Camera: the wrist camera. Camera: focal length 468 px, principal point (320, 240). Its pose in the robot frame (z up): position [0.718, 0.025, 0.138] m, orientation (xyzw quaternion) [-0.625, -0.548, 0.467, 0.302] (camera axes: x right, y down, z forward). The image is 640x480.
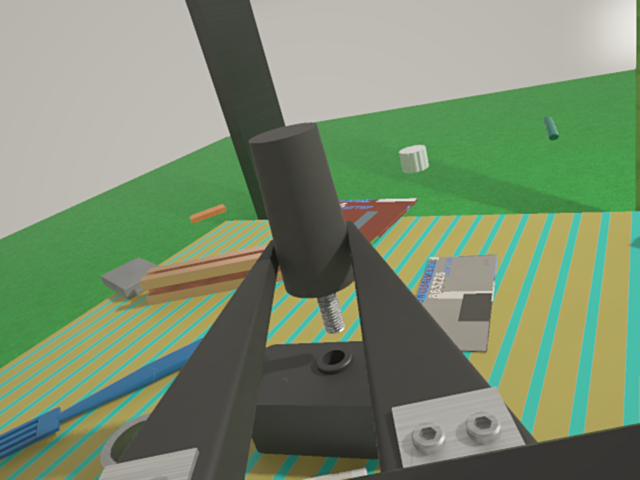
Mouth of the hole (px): (333, 357)
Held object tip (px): (335, 328)
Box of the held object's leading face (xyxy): [325, 322, 344, 334]
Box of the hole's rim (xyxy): [322, 349, 345, 365]
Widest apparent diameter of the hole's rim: 24 px
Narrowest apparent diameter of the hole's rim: 14 px
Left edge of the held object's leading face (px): (325, 331)
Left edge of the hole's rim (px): (322, 360)
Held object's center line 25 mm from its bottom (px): (320, 272)
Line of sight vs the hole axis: 54°
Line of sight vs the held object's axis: 57°
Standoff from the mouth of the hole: 9.2 mm
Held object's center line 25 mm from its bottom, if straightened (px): (318, 272)
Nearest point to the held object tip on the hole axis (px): (327, 338)
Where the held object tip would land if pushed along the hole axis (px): (340, 347)

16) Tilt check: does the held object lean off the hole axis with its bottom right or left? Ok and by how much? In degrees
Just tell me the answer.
1° left

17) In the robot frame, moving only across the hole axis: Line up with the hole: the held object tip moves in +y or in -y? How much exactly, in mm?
2.8 mm -y

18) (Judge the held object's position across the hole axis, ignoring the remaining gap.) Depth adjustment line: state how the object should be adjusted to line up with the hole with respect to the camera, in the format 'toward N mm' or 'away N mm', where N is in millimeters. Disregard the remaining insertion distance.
toward 4.8 mm

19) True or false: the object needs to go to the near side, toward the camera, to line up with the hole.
True

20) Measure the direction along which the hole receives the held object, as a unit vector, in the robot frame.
[0.00, 0.00, -1.00]

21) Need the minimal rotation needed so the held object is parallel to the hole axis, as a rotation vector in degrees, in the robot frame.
[1, 0, 0]

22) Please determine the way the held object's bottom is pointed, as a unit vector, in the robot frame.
[0.00, -0.02, -1.00]
